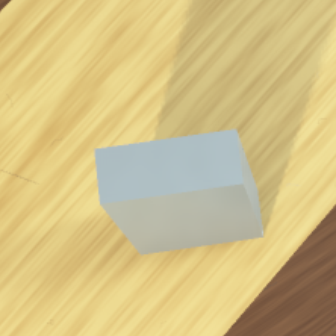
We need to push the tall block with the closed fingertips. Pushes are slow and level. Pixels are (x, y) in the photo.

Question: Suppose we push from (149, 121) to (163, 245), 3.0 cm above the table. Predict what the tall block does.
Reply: It slides, and turns counterclockwise by about 45° (seen from above).

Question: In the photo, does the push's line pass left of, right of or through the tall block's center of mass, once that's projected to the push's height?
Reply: Left of it

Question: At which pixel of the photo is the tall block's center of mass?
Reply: (185, 196)

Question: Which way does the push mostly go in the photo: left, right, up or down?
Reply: down
